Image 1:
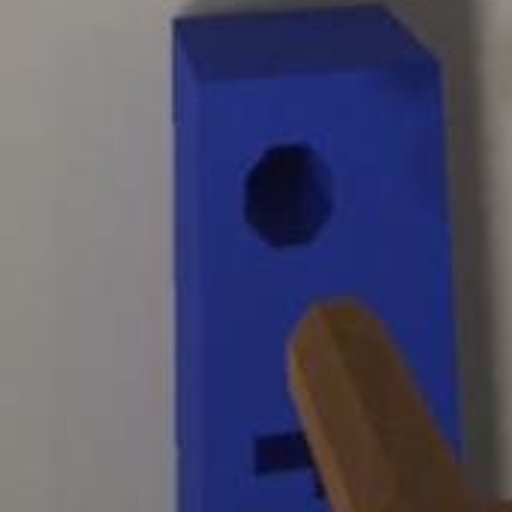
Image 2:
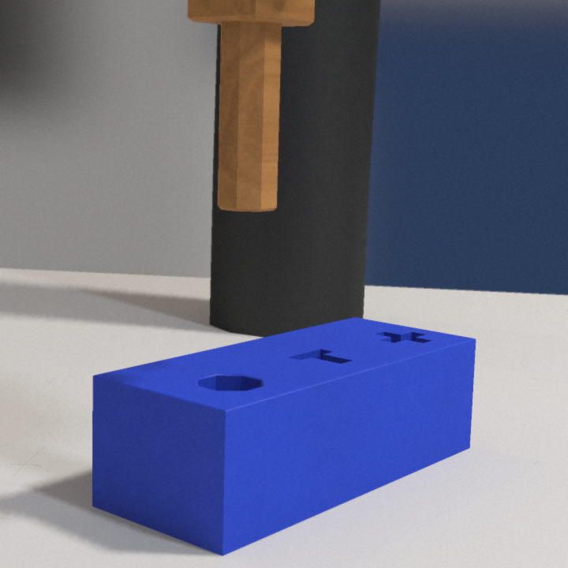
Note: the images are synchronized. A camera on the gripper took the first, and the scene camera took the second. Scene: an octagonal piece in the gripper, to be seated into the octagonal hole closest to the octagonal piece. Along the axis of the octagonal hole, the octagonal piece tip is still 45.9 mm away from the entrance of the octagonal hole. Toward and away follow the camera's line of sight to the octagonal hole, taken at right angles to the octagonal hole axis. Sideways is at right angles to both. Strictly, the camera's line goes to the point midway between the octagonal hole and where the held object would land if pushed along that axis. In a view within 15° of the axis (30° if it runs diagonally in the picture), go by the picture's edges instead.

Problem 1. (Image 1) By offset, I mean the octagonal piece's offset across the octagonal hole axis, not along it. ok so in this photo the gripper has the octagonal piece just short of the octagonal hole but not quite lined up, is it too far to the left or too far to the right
too far to the left
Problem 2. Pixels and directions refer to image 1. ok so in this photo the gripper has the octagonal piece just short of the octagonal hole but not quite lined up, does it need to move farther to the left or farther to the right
farther to the right
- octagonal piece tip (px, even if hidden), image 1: (336,352)
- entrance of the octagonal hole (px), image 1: (290,195)
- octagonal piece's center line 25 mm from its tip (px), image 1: (392,478)
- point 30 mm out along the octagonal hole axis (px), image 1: (334,286)
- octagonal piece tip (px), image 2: (246,208)
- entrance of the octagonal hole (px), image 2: (230,382)
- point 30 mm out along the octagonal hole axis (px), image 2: (232,269)
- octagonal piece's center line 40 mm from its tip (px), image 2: (250,47)
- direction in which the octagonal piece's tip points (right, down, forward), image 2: [-0.03, 0.99, 0.16]
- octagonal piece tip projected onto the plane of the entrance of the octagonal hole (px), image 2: (242,385)
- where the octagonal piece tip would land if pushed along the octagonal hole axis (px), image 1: (267,198)
